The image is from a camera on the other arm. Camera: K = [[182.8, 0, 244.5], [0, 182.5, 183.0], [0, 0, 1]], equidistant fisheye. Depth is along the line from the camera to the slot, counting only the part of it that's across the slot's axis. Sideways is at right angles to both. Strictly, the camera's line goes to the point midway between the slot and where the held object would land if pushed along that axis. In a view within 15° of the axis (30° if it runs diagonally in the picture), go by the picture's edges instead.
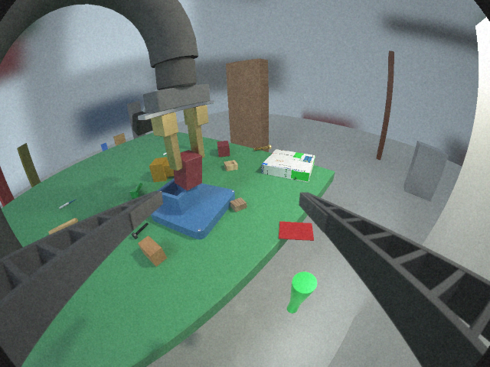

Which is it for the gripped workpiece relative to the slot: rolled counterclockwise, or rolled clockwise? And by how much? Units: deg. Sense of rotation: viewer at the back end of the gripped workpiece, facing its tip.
12° clockwise
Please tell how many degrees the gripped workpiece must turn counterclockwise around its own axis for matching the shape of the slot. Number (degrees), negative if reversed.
12
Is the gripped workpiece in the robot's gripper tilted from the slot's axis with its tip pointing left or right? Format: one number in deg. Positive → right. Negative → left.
-8
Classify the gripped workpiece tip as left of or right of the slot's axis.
Right
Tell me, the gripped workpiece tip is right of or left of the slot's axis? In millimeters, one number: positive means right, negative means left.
22.7
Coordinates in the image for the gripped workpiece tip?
[188, 183]
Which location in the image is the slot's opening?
[176, 187]
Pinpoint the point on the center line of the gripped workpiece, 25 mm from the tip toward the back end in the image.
[187, 170]
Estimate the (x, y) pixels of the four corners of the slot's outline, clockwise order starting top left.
[160, 190], [175, 179], [191, 183], [176, 195]
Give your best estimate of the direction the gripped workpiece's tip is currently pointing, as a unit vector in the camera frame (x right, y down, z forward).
[-0.12, 0.85, 0.52]
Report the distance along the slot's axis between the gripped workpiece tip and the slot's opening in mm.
3.7 mm
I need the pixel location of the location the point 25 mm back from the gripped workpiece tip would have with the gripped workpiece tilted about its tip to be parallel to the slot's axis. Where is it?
[185, 170]
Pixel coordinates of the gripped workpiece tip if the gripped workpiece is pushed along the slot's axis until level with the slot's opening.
[188, 185]
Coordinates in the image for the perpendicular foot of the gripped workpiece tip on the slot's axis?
[175, 185]
